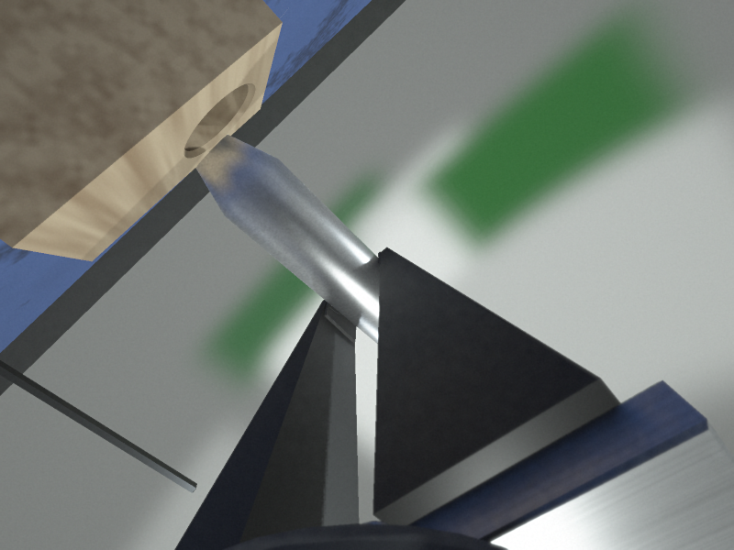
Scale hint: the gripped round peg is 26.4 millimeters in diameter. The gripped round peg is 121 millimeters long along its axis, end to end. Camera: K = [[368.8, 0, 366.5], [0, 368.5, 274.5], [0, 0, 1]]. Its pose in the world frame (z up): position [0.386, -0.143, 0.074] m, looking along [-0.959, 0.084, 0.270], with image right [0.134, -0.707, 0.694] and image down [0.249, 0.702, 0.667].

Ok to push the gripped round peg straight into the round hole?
Not yet. Tilt the gripped round peg's back end 10° toward the viewer, pivoting on its tip. Shift the gripped round peg 8.5 mm toward the top of the picture and 4.2 mm toward the viewer. Then slide it straight in.
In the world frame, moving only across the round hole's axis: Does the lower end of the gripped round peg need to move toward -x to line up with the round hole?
no
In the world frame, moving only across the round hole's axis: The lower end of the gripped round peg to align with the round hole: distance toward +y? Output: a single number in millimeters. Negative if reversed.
-8.9
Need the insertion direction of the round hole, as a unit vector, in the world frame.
[0.00, 0.00, -1.00]
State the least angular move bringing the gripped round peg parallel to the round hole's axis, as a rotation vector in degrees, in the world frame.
[0, 10, 0]
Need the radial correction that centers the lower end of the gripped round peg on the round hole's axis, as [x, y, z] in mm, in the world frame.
[3.3, -8.9, 0.0]
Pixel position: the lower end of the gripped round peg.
(211, 151)
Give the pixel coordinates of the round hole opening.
(220, 122)
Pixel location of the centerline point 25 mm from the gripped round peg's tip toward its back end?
(272, 206)
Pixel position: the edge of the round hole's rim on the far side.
(227, 130)
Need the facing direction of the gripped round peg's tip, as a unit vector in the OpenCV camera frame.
[-0.66, -0.62, -0.43]
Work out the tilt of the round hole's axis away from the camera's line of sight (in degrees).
76
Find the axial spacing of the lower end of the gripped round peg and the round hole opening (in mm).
2.9
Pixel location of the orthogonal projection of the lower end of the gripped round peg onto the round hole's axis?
(228, 129)
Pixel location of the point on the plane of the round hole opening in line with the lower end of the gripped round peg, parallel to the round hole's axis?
(204, 144)
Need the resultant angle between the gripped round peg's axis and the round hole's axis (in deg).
10
